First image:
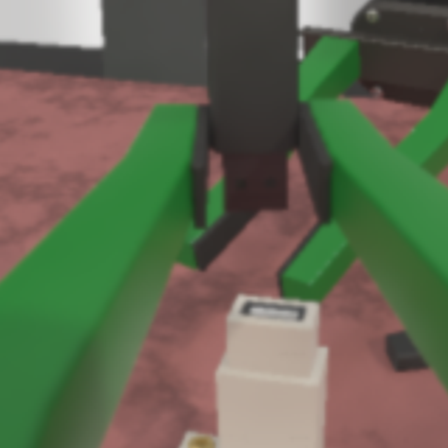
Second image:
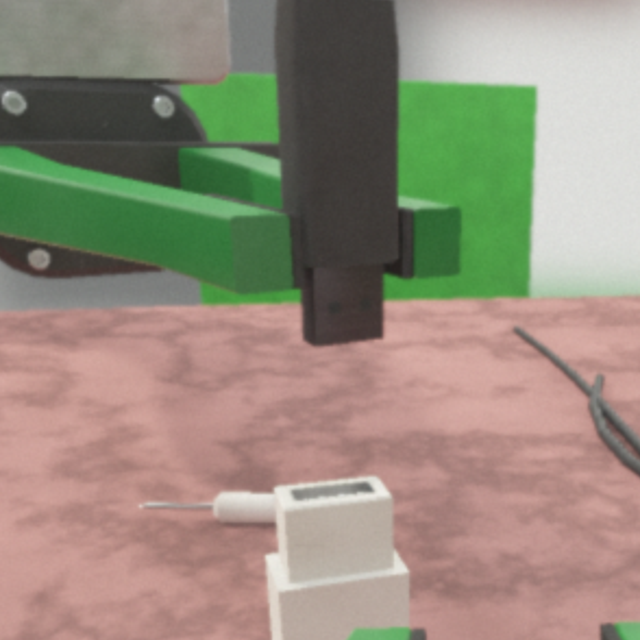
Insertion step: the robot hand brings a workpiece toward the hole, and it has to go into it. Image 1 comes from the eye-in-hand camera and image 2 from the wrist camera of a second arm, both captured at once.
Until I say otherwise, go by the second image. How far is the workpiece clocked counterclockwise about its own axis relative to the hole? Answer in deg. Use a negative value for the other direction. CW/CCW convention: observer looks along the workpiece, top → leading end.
16
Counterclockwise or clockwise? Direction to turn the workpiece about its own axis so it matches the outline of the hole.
clockwise
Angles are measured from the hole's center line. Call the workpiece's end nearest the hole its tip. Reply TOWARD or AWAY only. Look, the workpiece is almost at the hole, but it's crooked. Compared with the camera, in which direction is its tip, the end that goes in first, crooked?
AWAY
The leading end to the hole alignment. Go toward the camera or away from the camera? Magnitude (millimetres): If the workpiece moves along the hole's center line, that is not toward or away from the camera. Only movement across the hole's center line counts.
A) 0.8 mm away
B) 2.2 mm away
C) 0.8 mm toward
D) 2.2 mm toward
D
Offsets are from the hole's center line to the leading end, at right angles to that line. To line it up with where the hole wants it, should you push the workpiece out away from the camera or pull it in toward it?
Pull in
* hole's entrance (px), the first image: (273, 310)
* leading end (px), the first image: (255, 207)
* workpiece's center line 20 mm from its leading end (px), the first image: (253, 104)
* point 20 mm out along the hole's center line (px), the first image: (273, 224)
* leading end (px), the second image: (343, 340)
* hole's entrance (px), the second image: (332, 491)
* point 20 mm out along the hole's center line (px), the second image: (327, 369)
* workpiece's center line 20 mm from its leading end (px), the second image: (341, 204)
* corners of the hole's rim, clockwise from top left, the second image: (290, 489), (367, 481), (375, 492), (296, 501)
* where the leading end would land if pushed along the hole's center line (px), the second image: (349, 485)
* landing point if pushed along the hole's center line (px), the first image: (256, 313)
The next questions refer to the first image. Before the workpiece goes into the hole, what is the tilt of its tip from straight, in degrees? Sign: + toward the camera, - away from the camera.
+2°
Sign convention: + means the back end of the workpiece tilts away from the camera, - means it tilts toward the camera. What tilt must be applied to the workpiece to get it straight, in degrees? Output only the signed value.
-2
